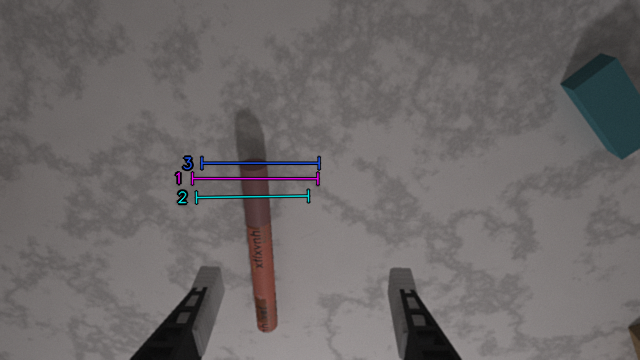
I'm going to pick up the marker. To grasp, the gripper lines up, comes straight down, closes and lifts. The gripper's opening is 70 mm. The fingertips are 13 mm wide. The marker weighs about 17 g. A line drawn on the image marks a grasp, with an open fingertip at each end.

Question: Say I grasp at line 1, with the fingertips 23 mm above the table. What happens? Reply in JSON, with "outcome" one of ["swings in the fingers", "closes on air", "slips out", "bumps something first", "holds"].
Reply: {"outcome": "closes on air"}

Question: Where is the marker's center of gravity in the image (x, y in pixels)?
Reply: (261, 254)
